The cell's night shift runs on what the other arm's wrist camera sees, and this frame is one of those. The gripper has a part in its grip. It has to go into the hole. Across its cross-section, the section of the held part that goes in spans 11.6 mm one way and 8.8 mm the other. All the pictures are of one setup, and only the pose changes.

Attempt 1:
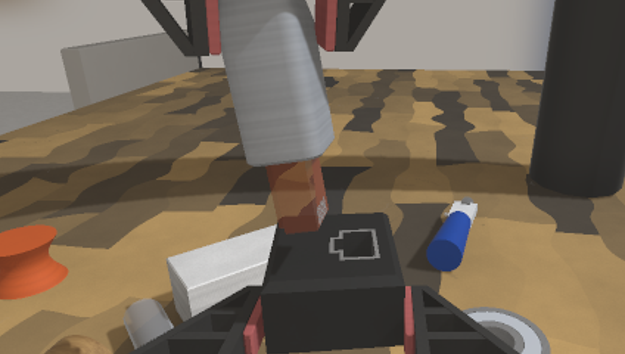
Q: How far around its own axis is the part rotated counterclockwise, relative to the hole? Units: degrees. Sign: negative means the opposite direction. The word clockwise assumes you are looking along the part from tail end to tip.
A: -9
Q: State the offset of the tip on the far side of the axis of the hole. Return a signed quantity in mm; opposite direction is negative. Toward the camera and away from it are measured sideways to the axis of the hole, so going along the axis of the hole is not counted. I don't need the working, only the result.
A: -6.3

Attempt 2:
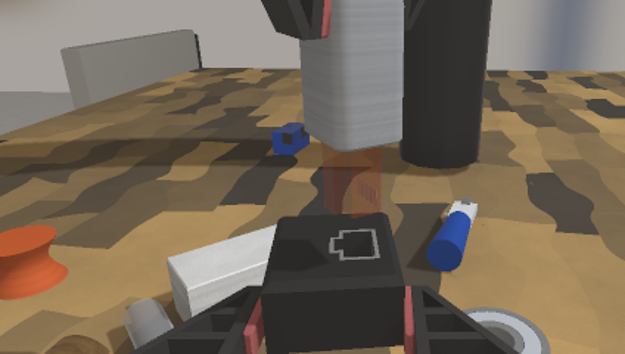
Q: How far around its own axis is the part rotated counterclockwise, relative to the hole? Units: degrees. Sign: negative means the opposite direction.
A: 25
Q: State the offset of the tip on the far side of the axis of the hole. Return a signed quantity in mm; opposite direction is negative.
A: -5.6

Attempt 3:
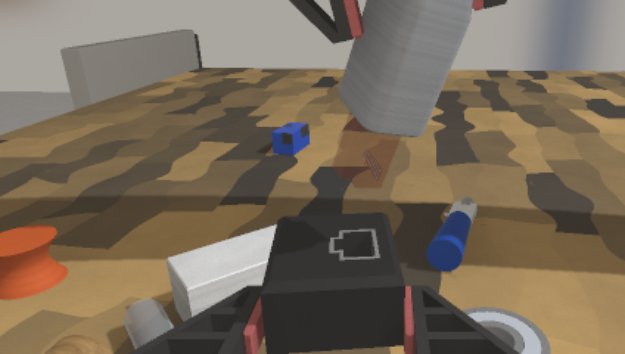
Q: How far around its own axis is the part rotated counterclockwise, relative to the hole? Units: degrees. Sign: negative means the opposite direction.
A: 22
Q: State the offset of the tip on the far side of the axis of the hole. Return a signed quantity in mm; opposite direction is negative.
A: 4.2

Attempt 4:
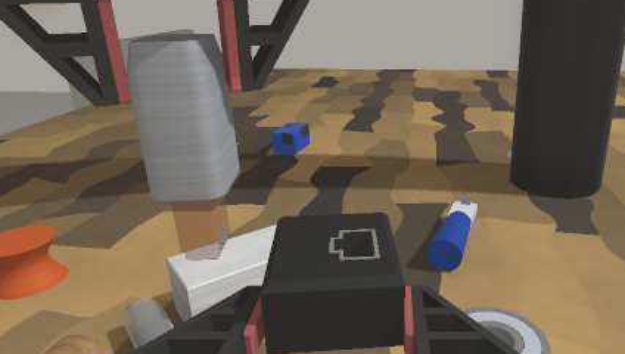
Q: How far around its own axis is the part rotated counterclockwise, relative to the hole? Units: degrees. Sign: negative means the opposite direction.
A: -2

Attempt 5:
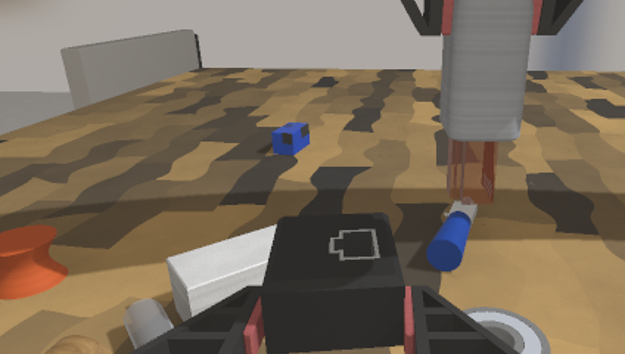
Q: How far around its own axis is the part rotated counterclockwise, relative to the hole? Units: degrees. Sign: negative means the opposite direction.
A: -4
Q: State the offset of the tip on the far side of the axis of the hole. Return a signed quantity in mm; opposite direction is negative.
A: 3.5

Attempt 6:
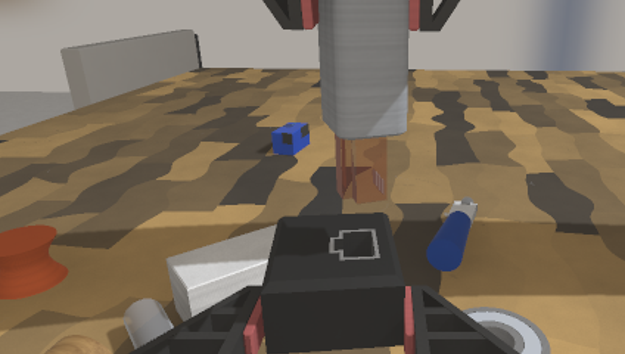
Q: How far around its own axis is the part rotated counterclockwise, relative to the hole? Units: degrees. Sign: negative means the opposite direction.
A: 14
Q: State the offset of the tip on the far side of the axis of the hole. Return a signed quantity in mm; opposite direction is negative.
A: 0.5

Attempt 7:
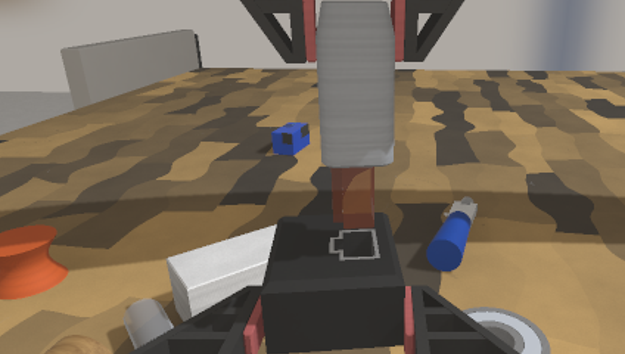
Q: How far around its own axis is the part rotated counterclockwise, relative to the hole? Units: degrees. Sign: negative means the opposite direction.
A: 0
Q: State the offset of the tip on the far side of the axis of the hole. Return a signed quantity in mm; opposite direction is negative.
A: 0.0

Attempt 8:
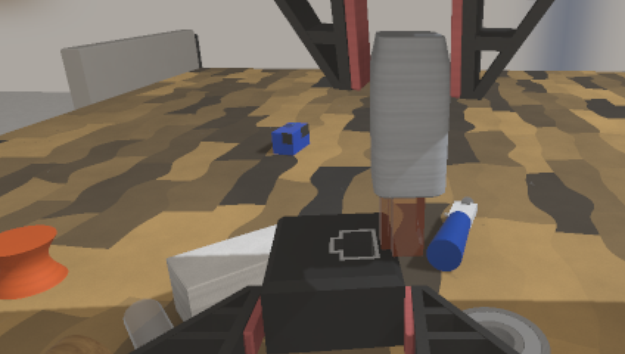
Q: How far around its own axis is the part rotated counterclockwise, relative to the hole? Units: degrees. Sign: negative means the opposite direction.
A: -1
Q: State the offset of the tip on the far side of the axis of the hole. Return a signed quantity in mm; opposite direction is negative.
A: -1.9
